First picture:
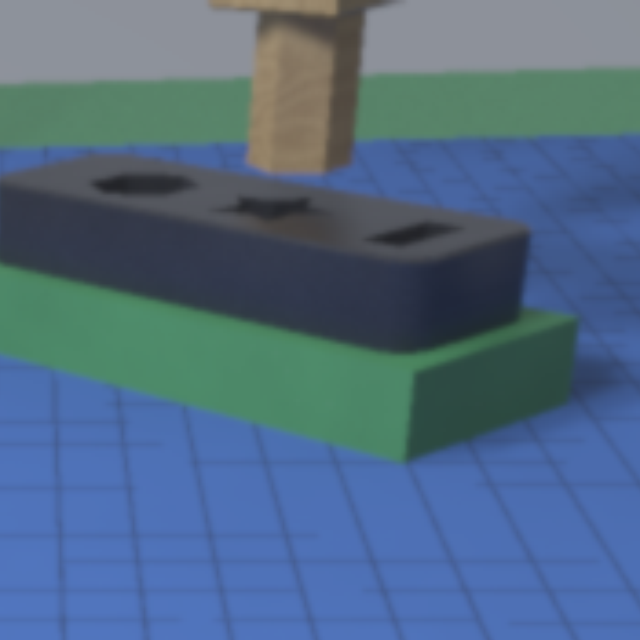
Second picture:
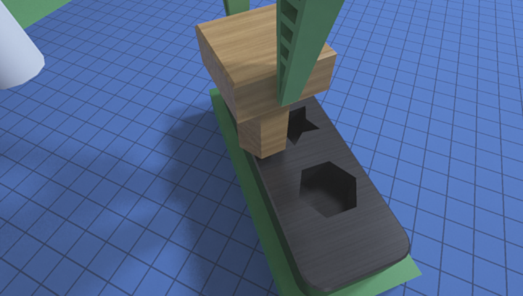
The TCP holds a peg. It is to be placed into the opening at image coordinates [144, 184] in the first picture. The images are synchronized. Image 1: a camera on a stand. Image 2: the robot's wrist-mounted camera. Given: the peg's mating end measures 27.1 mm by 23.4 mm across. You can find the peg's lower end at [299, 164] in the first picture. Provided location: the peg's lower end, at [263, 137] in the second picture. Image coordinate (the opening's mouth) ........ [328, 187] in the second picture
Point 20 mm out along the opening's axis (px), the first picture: [147, 108]
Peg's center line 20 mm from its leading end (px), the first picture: [305, 85]
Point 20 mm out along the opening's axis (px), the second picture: [336, 166]
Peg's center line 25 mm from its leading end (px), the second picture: [262, 103]
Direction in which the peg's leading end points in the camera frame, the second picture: [0.01, 0.58, 0.82]
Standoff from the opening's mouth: 0.0066 m
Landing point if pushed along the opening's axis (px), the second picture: [263, 144]
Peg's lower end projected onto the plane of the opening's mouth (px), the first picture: [297, 189]
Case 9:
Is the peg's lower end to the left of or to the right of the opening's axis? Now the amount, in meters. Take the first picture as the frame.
Right, 0.0404 m
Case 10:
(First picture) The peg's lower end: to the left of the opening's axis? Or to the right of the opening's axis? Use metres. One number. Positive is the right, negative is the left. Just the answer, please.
0.0404
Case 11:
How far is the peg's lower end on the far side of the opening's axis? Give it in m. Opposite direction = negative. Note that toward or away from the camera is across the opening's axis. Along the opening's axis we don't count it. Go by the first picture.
-0.0071
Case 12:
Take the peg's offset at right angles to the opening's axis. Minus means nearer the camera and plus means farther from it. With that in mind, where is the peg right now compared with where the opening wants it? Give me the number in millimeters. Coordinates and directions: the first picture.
-7.1 mm
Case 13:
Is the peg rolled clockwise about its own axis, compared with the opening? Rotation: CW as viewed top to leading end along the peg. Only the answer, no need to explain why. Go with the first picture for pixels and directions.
No
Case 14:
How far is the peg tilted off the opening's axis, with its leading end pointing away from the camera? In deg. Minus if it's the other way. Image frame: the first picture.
0
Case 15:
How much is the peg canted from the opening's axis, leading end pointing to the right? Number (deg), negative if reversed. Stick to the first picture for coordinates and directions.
0
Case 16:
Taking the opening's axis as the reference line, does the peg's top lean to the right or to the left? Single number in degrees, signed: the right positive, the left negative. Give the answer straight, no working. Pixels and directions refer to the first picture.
0
